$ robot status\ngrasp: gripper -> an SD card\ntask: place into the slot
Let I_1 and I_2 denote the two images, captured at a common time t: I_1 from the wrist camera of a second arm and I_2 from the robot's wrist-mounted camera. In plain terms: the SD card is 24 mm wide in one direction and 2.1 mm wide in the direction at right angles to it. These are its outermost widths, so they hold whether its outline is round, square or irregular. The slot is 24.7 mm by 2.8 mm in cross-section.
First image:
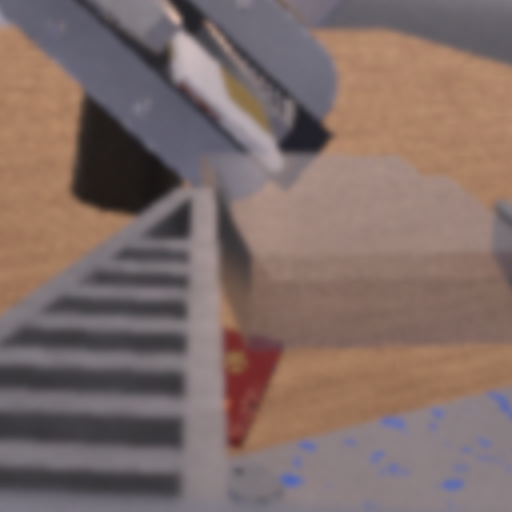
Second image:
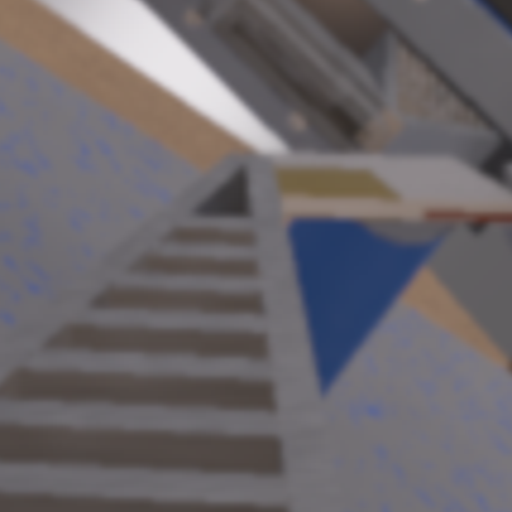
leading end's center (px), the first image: (230, 125)
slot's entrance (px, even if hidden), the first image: (299, 178)
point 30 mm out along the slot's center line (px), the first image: (258, 127)
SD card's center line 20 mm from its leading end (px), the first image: (219, 86)
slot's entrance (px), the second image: (300, 82)
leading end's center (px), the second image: (353, 163)
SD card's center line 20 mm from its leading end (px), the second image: (382, 189)
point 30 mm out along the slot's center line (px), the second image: (320, 137)
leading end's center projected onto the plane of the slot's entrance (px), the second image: (328, 105)
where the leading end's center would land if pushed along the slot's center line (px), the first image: (265, 175)

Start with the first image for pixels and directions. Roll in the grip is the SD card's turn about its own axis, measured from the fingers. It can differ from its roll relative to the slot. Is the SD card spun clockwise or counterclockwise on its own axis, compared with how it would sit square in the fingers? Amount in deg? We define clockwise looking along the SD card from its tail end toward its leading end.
0°

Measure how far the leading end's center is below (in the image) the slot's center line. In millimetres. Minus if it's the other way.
-0.6

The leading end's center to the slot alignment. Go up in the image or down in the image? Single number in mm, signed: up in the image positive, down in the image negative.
-0.6

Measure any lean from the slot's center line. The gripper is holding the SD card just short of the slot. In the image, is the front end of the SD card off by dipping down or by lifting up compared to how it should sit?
down

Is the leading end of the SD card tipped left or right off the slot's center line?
left

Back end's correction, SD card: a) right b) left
b

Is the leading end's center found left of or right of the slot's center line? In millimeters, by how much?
5.0 mm left

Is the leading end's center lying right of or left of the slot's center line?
left

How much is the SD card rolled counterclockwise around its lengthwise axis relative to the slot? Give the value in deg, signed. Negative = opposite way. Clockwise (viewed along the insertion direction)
41
